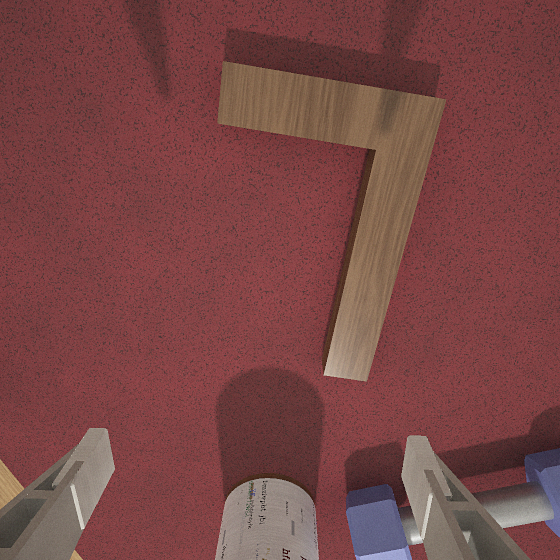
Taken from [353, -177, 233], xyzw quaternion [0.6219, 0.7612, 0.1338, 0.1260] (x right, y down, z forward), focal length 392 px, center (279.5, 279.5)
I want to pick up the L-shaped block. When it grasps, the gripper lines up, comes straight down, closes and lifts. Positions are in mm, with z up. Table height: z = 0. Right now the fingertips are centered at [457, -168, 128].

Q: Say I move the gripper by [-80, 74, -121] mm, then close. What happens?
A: It's held firmly, and lifts cleanly.
